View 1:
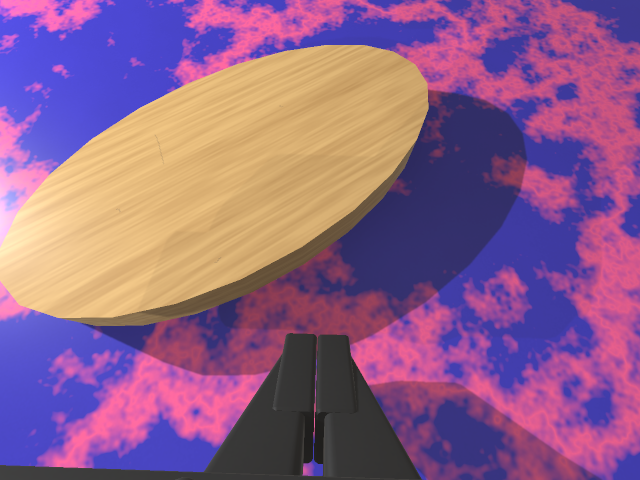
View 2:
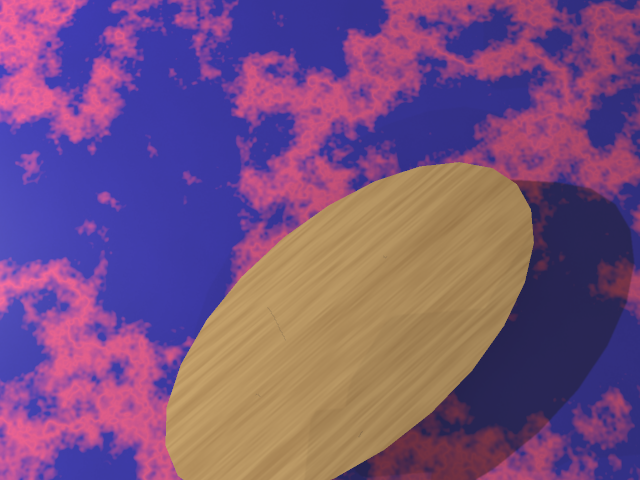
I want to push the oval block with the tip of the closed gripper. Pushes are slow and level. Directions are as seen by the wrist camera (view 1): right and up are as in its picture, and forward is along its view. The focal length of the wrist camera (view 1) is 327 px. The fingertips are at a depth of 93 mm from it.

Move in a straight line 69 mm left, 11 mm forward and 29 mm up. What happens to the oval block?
It slides, and turns clockwise by about 25° (seen from above).

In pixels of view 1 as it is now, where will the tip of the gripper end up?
(99, 252)

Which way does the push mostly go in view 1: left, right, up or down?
left
